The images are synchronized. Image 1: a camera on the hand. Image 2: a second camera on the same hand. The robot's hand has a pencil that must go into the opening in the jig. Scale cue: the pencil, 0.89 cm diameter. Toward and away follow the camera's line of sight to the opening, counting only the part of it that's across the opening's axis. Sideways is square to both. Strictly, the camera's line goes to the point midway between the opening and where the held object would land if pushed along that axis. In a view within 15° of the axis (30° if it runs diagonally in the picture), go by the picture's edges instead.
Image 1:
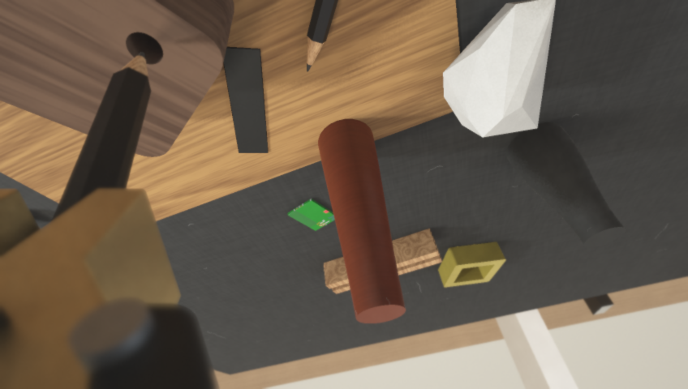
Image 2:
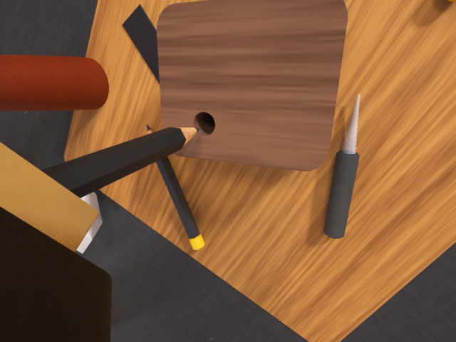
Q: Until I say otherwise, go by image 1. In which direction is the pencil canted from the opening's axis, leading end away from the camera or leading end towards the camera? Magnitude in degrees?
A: 4 degrees away
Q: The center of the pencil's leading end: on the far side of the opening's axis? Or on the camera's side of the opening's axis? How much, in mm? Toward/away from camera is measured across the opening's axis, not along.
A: 1 mm to the camera's side
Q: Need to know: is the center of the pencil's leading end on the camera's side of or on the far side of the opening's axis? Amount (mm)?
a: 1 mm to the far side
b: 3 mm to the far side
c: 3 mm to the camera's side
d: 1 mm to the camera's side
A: d
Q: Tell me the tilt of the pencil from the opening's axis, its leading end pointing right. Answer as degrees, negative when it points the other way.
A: -4
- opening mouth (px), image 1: (144, 48)
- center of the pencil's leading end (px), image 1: (142, 53)
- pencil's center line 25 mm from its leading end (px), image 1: (126, 101)
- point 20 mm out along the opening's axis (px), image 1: (125, 84)
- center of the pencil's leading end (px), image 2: (198, 128)
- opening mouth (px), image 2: (204, 124)
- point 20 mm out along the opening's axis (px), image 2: (180, 131)
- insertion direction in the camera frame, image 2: [0.34, -0.28, 0.90]
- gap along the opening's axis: 5 mm
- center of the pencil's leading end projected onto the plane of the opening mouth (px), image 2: (204, 127)
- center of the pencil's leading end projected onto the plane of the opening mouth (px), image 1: (146, 45)
